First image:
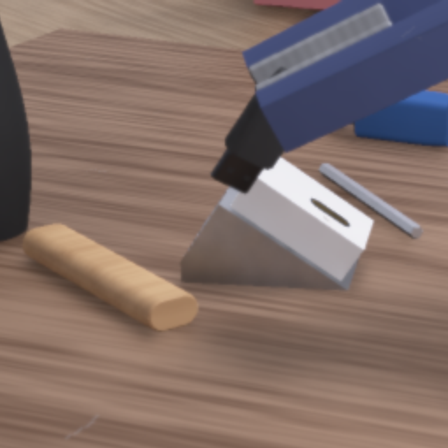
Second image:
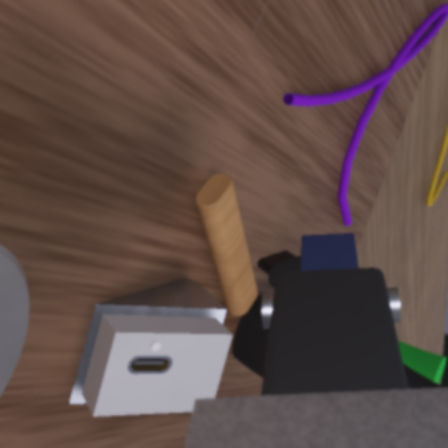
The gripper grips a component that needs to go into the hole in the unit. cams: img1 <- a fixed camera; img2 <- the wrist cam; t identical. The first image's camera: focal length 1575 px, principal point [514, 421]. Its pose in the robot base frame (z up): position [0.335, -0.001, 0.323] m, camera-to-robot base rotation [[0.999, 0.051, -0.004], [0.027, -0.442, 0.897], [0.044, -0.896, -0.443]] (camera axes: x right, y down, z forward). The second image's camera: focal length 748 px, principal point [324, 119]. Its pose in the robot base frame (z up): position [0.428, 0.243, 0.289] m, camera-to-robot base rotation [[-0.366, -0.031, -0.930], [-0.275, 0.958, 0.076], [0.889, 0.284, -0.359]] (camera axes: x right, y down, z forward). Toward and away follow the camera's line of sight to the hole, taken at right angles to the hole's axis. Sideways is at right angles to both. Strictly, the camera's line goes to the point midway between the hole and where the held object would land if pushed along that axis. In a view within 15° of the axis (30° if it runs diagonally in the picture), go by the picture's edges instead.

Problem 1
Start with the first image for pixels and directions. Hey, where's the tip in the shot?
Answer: [228, 184]

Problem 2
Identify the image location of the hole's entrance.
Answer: [330, 212]

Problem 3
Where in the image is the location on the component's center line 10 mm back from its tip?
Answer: [255, 143]

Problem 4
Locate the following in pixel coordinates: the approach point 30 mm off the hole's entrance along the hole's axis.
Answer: [410, 99]

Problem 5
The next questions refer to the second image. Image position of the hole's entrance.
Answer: [150, 364]

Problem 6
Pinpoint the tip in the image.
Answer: [273, 258]

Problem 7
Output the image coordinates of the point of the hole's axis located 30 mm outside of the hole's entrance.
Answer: [209, 446]

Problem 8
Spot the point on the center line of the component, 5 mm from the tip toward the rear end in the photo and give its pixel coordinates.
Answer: [284, 267]

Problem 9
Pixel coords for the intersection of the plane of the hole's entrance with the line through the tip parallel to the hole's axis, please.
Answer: [267, 254]

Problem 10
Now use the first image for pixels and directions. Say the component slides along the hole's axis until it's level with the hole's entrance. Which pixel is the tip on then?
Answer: [221, 195]

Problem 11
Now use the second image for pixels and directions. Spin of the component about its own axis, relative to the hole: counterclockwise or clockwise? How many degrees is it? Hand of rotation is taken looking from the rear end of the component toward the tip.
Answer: 22 deg counterclockwise

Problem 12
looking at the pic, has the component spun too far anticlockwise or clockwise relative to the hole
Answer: anticlockwise

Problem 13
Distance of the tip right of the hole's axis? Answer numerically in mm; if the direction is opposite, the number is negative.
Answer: +33.7

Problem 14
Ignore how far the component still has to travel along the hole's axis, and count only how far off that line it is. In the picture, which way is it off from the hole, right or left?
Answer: right
